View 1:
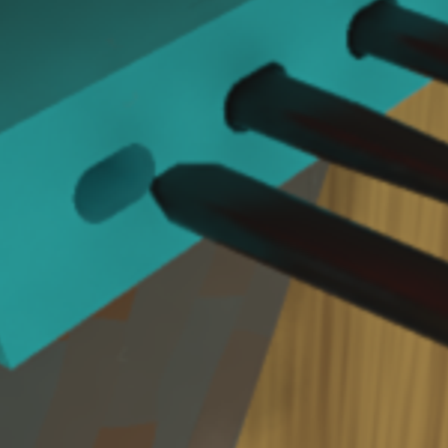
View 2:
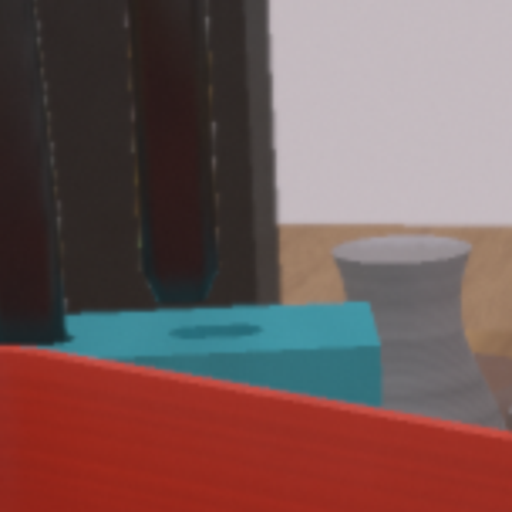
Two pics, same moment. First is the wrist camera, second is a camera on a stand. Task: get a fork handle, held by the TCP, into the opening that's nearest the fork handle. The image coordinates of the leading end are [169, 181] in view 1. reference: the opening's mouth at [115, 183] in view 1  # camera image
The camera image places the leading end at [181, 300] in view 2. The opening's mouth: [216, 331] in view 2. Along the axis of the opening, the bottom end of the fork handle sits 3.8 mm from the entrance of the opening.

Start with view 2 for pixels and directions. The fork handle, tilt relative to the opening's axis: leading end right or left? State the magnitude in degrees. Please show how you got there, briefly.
Leading end at [181, 300]
30 mm back along its center line: [169, 49]
If it were straight, that would be at [169, 49]
The difference has a component of 0.0 px left
At about 8.55 px/mm, that's 0.0 / 8.55 = 0.0 mm
Its tail end leans asin(0.0 / 30) = 0° that way
Final answer: 0°

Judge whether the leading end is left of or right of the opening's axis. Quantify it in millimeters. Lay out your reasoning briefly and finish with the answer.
Leading end at [181, 300], opening at [216, 331]
Gap along the axis ≈ 3.8 mm
Pushed straight in, it lands at [183, 332]
Its miss has a component of 33.2 px left
Scale that way ≈ 8.38 px/mm
Offset = 33.2 / 8.38 = 4.0 mm
Final answer: 4.0 mm left
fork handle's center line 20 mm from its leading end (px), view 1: [310, 243]
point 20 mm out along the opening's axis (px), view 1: [256, 246]
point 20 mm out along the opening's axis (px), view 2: [208, 165]
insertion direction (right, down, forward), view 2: [0.02, 0.96, 0.26]
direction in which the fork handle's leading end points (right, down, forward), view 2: [0.02, 0.96, 0.26]
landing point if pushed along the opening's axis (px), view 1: [143, 170]

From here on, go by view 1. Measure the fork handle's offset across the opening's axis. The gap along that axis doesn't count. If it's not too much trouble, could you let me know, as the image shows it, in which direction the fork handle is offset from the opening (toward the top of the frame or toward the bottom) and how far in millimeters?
Toward the top of the frame, 2.7 mm
